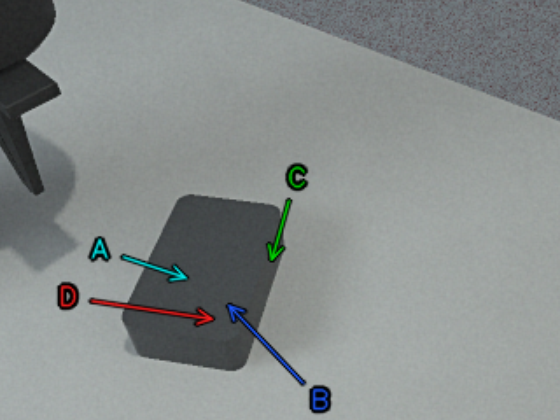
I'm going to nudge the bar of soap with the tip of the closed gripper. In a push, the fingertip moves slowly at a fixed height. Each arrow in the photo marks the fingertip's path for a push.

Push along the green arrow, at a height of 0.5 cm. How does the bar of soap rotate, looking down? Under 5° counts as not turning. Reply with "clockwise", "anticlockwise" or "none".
clockwise
